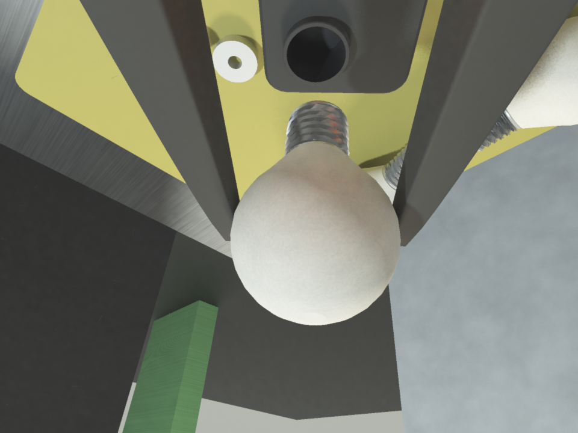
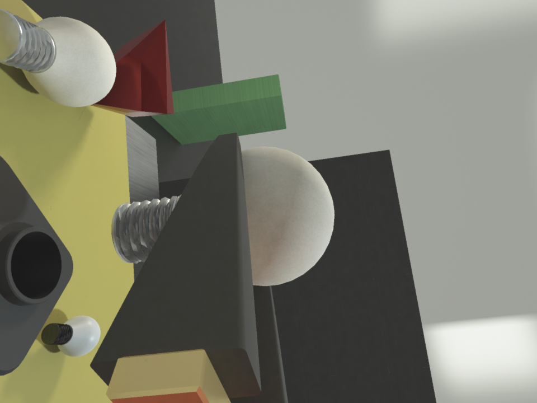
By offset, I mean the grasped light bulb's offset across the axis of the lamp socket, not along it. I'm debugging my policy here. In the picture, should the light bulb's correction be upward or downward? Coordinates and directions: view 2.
Downward
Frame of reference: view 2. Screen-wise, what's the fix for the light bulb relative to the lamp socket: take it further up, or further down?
Take it further down on the screen.
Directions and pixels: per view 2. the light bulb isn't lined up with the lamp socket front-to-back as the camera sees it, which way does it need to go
forward, toward the camera
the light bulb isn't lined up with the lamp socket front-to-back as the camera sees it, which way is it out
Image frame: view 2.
back, away from the camera
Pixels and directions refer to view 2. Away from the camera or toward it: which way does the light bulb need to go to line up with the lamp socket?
toward
